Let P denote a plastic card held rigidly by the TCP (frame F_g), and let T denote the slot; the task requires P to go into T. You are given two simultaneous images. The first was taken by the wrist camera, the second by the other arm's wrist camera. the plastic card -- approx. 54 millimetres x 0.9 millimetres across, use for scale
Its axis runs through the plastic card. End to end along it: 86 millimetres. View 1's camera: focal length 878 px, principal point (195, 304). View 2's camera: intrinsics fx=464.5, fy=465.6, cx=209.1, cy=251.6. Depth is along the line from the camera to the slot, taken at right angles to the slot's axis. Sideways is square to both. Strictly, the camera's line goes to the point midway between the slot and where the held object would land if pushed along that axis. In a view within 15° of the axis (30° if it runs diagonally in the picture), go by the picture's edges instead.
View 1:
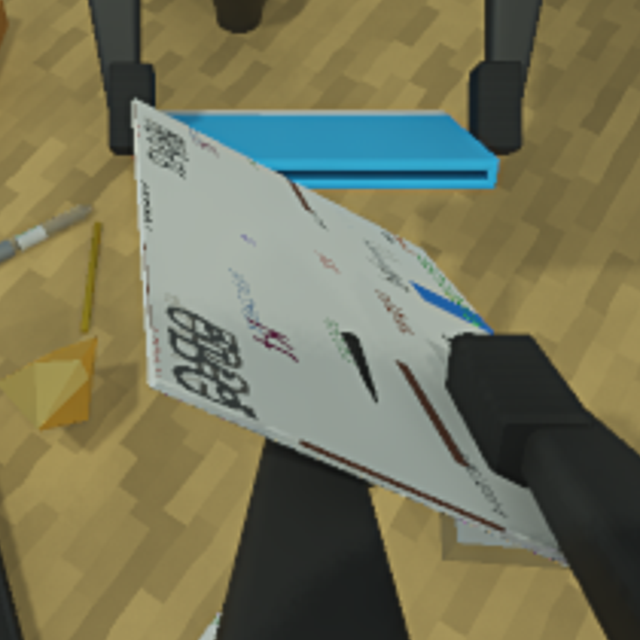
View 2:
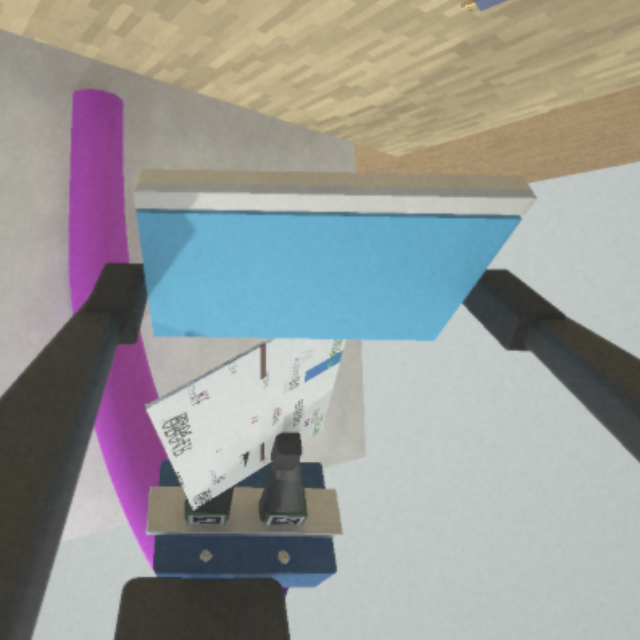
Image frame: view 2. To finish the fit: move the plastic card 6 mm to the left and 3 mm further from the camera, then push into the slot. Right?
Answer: Not yet. That move goes the wrong way. Tilt the plastic card's rear end 5° to the left and 2° nearer to the camera, pivoting on its leading end. Roll it 29° anticlockwise, as seen from its rear end. Shift the plastic card 6 mm to the right and 3 mm further from the camera. Then slide it straight in.
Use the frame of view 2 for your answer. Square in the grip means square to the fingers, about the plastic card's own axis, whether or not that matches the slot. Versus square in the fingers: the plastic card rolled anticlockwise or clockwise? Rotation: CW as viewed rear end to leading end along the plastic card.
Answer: Clockwise
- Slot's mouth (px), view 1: (322, 175)
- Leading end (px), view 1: (283, 179)
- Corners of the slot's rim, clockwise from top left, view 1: (161, 170), (483, 170), (482, 179), (162, 179)
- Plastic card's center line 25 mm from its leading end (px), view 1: (315, 233)
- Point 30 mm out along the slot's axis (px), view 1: (346, 236)
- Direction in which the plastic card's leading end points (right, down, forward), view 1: [-0.08, -0.42, 0.90]
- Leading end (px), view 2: (258, 345)
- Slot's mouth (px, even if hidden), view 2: (292, 329)
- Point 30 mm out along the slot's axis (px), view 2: (275, 392)
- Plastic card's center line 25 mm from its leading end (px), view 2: (258, 394)
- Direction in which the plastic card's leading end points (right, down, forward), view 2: [-0.08, -0.66, -0.75]
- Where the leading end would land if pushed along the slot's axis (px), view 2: (260, 332)
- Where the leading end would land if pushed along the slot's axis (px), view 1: (281, 170)
